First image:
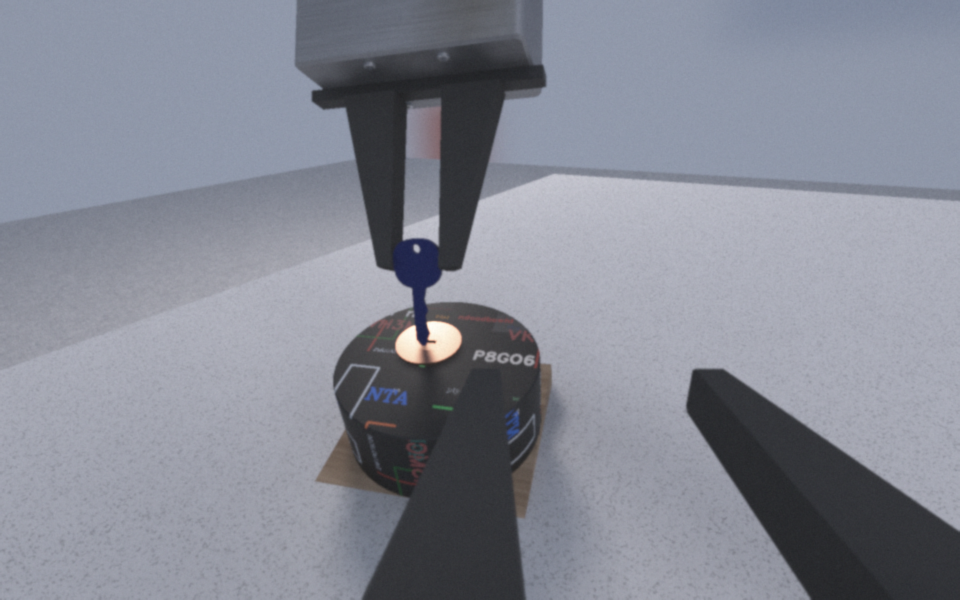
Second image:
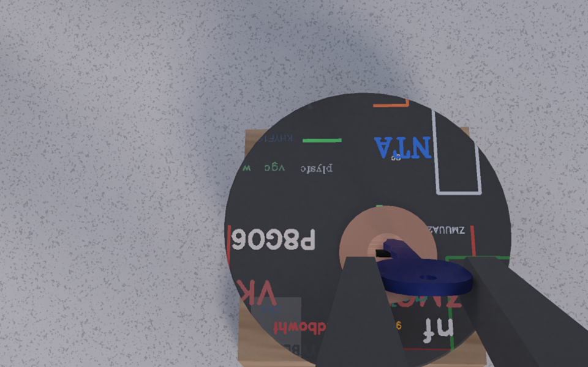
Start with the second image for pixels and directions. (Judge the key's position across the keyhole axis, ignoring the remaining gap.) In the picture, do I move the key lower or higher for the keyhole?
Move it lower in the picture.

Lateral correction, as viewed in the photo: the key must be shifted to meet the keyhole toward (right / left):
Left

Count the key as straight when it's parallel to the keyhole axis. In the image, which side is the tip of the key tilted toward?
Left

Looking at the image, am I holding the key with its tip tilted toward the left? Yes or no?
Yes

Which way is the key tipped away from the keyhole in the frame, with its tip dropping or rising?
rising

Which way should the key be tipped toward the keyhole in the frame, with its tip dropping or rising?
dropping

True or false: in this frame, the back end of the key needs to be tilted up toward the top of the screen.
True
